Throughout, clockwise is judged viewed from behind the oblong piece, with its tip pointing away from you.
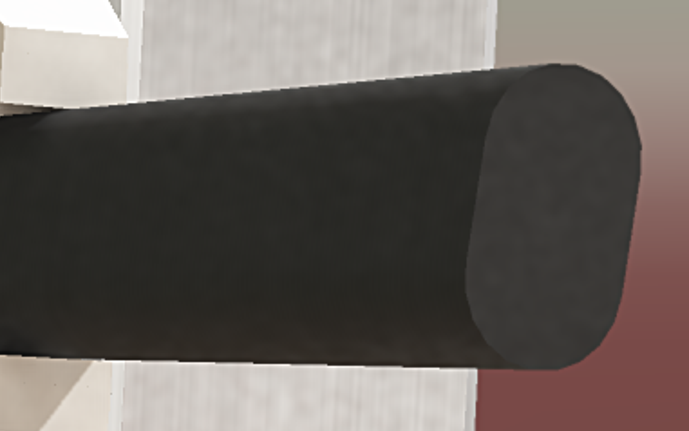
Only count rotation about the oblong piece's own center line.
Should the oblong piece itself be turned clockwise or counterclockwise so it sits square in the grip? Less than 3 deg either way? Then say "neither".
Clockwise
